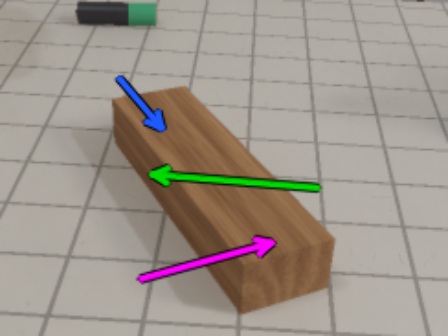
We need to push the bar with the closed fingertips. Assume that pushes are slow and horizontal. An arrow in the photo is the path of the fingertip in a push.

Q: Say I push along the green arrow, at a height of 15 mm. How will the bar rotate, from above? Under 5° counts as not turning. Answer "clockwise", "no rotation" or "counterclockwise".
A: clockwise
